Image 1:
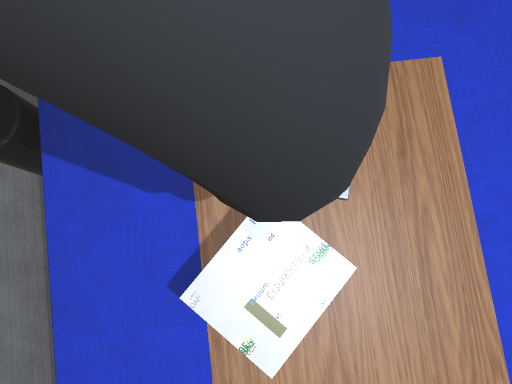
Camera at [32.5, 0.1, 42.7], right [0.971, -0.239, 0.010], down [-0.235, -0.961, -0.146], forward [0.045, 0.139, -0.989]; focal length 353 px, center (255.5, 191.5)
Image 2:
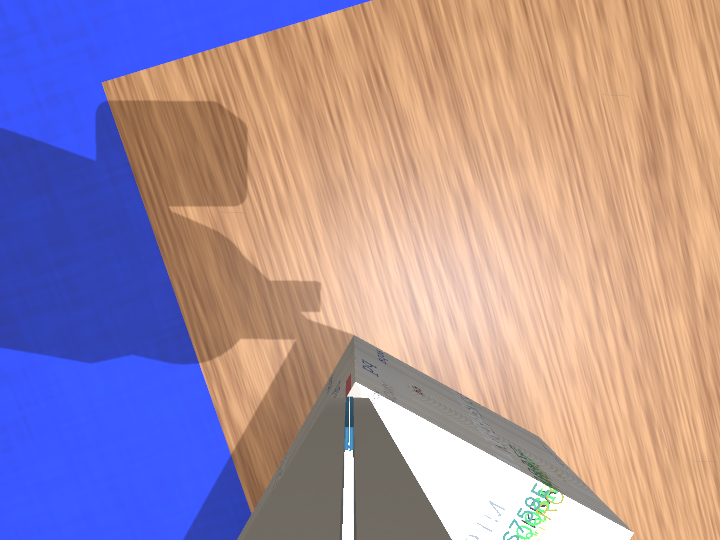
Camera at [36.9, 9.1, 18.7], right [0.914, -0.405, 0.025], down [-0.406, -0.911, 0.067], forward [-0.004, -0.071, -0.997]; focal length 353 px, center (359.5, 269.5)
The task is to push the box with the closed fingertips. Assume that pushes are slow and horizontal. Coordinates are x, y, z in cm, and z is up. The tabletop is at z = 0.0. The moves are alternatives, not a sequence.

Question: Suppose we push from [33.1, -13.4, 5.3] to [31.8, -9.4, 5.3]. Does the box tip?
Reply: No.

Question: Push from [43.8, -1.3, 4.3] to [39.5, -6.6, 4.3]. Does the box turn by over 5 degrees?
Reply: Yes.

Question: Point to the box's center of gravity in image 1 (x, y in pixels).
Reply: [267, 279]

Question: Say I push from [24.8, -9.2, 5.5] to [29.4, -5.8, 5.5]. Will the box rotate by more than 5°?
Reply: No

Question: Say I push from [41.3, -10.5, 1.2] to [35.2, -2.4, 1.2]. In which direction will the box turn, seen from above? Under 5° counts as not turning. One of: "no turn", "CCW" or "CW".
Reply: CCW

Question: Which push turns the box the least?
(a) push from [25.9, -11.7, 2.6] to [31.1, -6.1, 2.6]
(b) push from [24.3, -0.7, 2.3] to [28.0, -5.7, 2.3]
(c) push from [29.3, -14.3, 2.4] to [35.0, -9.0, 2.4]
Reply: (a)

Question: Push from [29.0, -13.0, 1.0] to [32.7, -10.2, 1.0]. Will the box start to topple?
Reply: No

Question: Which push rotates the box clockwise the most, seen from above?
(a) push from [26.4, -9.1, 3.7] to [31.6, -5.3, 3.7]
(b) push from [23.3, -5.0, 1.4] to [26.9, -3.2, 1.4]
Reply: (b)

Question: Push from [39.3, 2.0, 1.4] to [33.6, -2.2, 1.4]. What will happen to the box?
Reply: It slides, and turns counterclockwise by about 15° (seen from above).

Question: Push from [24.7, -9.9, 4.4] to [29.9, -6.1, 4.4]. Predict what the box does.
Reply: It slides along with almost no turn.

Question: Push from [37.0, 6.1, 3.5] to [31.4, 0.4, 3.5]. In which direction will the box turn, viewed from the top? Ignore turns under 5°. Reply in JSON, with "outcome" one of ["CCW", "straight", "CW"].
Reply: {"outcome": "CCW"}

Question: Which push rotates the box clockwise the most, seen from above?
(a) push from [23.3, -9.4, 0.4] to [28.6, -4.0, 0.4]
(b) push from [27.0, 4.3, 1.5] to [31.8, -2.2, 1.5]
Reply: (a)
